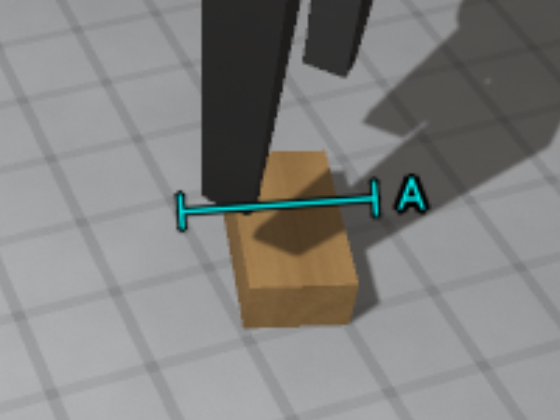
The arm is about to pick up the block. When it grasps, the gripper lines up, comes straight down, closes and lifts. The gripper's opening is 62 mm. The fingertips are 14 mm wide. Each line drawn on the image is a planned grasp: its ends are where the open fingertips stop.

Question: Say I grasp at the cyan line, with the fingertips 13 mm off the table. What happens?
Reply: It's held firmly, and lifts cleanly.
